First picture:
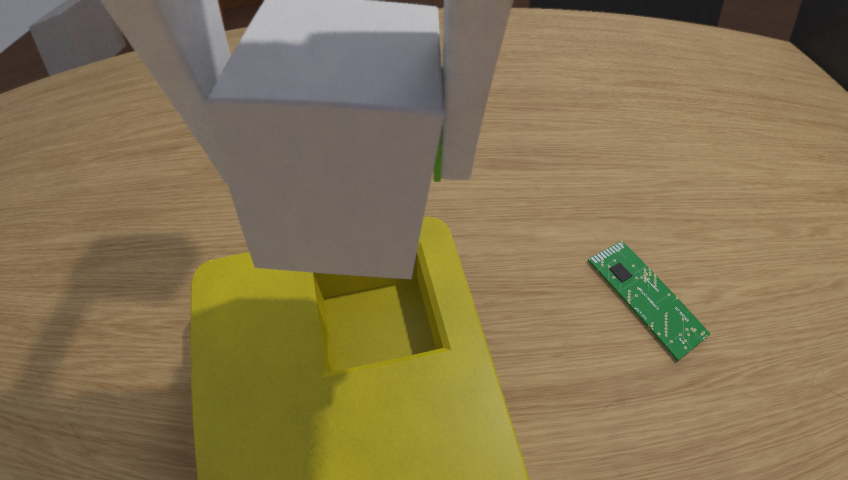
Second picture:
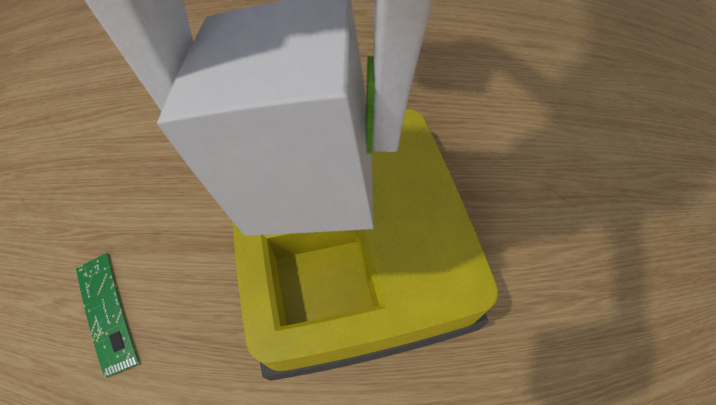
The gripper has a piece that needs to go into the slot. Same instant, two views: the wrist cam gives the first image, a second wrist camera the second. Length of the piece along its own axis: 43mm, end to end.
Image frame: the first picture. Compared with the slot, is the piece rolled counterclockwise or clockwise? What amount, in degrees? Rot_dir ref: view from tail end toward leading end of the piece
clockwise, 13°
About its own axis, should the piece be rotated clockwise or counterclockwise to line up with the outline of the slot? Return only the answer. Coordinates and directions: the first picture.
counterclockwise
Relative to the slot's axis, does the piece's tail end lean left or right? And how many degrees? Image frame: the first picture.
right, 7°
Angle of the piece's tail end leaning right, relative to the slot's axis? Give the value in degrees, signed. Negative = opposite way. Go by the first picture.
+7
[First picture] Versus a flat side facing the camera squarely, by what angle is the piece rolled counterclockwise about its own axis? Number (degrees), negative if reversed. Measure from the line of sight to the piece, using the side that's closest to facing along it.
-8
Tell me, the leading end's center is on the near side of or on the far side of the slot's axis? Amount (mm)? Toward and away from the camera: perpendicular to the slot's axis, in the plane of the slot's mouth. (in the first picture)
near side, 2.6 mm
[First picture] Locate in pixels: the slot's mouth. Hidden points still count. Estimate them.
[373, 305]
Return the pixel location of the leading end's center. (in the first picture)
[340, 212]
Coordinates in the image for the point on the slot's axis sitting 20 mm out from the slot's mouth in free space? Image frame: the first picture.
[366, 276]
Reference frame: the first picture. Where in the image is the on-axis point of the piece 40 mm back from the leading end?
[337, 59]
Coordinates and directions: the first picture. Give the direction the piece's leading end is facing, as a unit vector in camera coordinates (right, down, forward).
[-0.12, 0.57, 0.81]
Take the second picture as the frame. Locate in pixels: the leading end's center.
[310, 178]
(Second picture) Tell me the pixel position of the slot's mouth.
[319, 269]
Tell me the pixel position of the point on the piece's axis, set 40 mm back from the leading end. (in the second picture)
[264, 59]
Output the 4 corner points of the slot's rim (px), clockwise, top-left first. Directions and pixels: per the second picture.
[265, 236], [356, 217], [379, 303], [279, 325]
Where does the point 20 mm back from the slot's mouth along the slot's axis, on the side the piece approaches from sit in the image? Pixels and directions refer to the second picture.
[314, 246]
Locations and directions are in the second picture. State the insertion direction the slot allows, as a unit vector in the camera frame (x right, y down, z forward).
[0.00, 0.53, 0.85]
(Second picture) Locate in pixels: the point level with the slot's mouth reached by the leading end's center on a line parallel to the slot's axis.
[325, 261]
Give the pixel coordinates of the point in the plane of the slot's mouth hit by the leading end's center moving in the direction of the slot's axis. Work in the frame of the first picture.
[366, 315]
